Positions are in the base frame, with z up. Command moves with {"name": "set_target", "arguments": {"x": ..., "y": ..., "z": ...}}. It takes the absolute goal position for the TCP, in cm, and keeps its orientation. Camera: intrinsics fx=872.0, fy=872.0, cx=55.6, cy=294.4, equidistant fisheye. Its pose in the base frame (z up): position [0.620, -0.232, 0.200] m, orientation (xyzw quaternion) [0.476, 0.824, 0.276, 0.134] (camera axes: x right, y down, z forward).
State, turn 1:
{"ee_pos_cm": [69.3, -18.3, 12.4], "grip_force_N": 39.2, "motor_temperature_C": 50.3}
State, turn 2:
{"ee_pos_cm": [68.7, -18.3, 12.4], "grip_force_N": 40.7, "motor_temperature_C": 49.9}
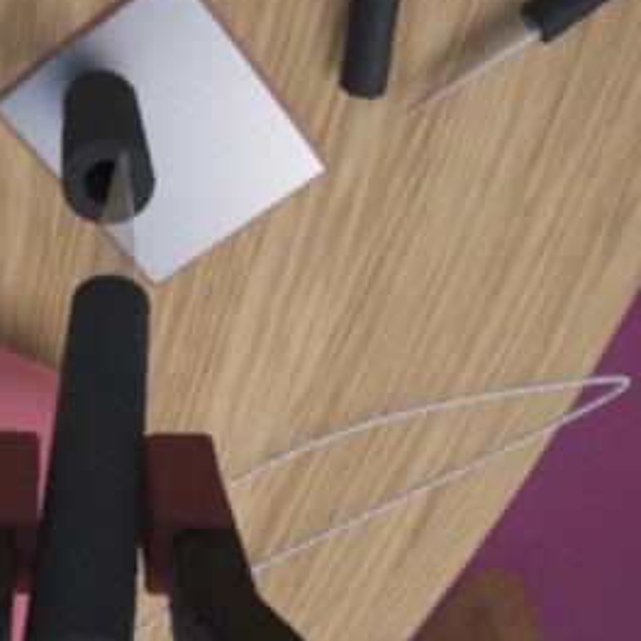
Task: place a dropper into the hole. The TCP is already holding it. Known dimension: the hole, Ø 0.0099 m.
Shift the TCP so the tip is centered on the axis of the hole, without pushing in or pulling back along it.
{"name": "set_target", "arguments": {"x": 69.4, "y": -18.2, "z": 12.4}}
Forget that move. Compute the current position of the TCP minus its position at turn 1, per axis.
[-0.6, 0.0, 0.0]
